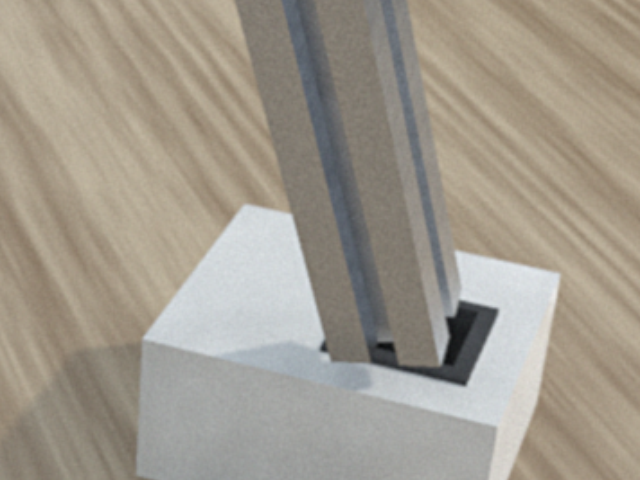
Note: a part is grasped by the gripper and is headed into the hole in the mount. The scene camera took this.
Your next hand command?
Tilt the part's top 15° to the right and 14° away from the viewer, pivoting on its bottom. Twist it 2° clockwise, as seen from its top. Move the part 2.7 mm to the right and 14.1 mm away from the viewer. Then push it straight in.
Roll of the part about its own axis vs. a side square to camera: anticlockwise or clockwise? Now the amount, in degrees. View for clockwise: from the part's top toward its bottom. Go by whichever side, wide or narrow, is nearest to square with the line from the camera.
Clockwise, 21°
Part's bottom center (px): [396, 324]
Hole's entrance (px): [411, 325]
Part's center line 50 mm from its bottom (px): [347, 106]
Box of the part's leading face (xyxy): [330, 284, 462, 366]
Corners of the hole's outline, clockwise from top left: [372, 287], [479, 311], [453, 366], [342, 340]
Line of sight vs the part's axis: 47°
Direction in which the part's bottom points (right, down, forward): [0.25, 0.71, 0.66]
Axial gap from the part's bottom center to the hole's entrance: 8.4 mm
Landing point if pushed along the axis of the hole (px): [391, 363]
